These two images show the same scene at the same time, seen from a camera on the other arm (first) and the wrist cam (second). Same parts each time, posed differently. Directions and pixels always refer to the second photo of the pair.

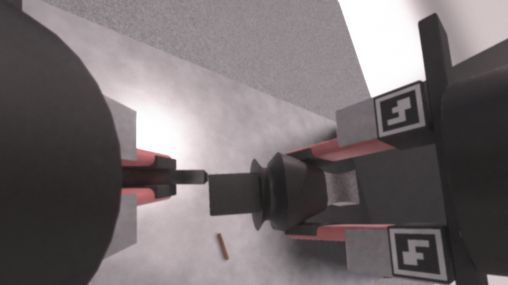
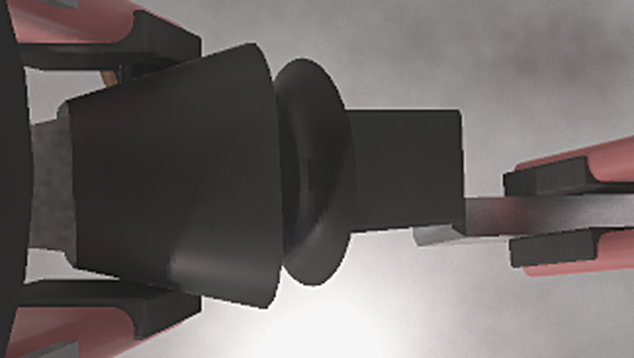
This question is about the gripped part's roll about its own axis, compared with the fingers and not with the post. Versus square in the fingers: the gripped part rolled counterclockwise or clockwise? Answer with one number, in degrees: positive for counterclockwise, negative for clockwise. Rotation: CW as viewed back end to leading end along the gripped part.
0

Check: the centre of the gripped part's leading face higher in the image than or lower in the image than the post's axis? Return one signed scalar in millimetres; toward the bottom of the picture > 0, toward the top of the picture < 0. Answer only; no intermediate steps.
-9.6

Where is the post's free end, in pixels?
(431, 223)

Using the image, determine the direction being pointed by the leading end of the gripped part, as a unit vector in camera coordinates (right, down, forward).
[0.85, -0.05, 0.53]

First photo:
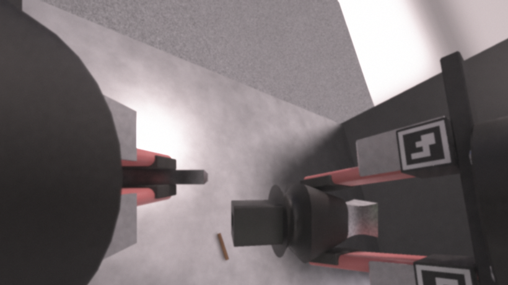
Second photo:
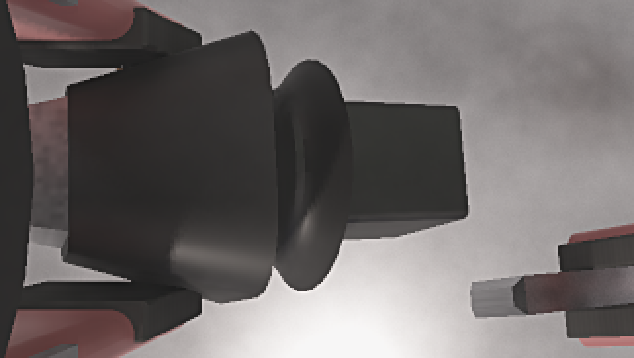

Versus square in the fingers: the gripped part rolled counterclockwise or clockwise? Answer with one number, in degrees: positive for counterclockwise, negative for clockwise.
10

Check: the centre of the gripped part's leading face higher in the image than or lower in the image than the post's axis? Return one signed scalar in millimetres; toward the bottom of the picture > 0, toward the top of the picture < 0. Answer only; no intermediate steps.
-21.3

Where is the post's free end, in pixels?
(490, 298)

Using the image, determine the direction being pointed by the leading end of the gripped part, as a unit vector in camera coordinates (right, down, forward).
[0.86, 0.00, 0.51]

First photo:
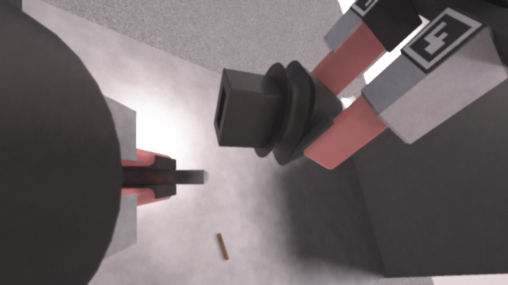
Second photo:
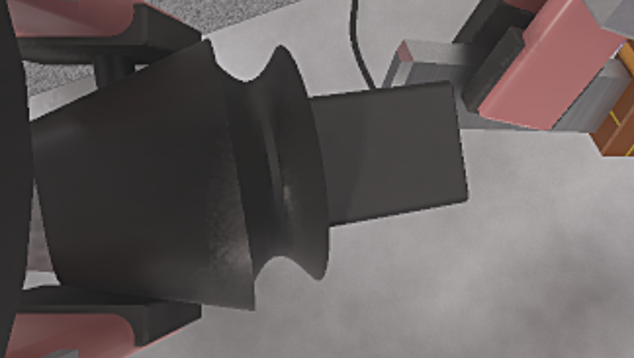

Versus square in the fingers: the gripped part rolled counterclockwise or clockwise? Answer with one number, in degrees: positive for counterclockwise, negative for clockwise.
-1

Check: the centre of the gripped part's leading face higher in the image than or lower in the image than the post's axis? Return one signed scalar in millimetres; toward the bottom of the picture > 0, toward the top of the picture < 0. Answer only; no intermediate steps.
10.2

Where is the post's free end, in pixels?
(387, 83)

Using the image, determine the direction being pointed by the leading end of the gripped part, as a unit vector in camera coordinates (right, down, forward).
[0.92, -0.16, 0.36]

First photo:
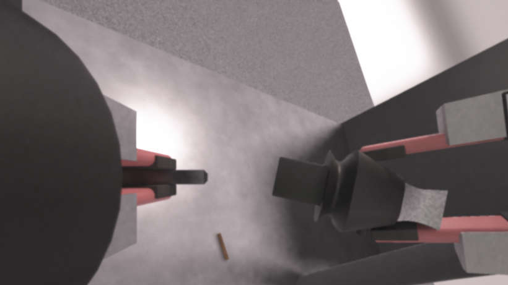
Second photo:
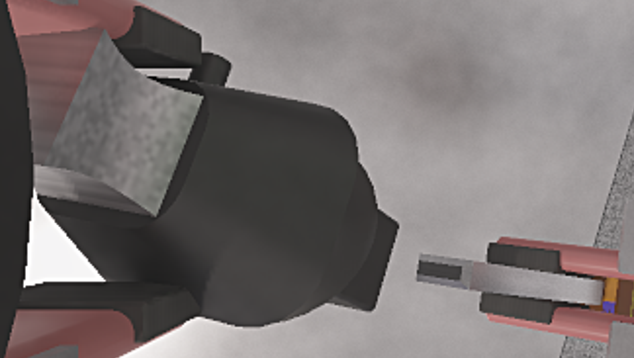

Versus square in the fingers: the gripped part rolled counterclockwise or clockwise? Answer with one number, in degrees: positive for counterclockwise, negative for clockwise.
-7

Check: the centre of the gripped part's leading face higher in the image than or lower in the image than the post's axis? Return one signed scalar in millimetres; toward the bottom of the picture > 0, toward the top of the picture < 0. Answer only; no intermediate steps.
0.1

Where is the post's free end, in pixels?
(438, 270)

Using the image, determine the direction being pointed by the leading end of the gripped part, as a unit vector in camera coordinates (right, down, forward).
[0.34, 0.37, 0.86]

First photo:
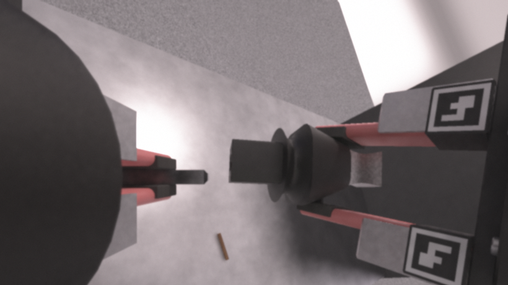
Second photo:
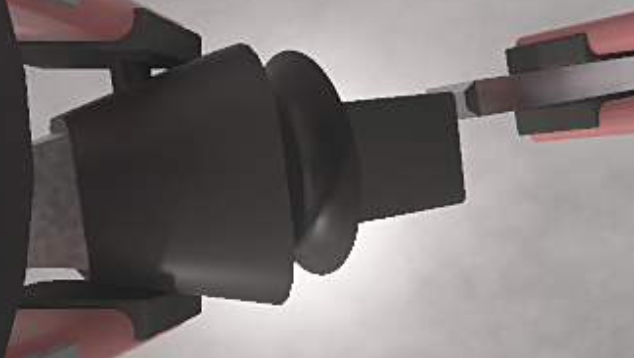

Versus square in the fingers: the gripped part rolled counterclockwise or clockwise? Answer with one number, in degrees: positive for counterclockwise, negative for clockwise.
-2

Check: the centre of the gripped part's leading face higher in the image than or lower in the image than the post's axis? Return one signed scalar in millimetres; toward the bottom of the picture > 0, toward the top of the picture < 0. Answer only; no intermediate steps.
6.6

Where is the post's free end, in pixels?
(444, 103)

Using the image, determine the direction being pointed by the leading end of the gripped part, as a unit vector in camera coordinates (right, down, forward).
[0.82, -0.14, 0.55]
